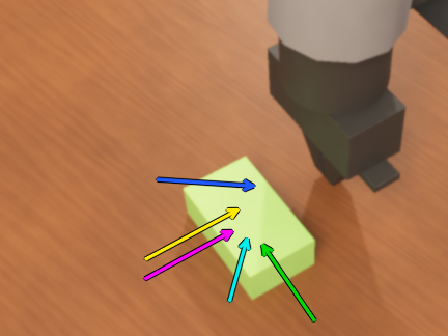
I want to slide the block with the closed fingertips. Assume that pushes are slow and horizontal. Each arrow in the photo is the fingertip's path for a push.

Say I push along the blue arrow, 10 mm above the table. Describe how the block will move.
It slides, and turns clockwise by about 20° (seen from above).
